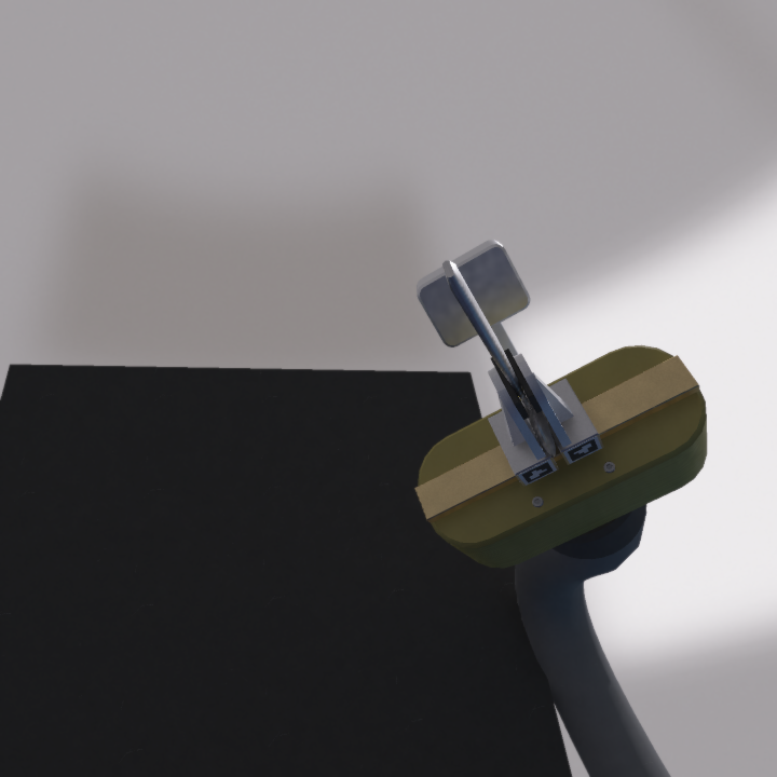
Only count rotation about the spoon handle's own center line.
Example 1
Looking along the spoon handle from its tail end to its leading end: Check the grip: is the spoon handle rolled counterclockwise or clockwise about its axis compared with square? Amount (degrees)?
Counterclockwise, 5.6°
